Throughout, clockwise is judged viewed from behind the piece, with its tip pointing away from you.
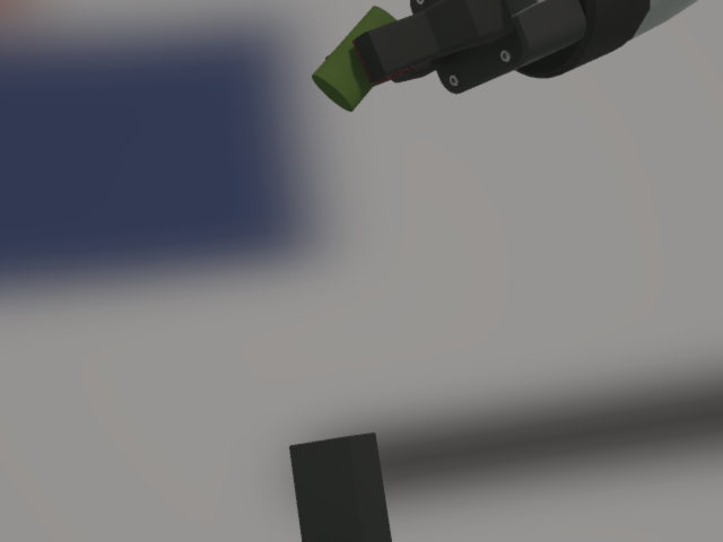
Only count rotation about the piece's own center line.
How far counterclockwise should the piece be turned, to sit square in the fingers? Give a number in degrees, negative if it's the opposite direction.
11

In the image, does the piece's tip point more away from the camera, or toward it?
Toward
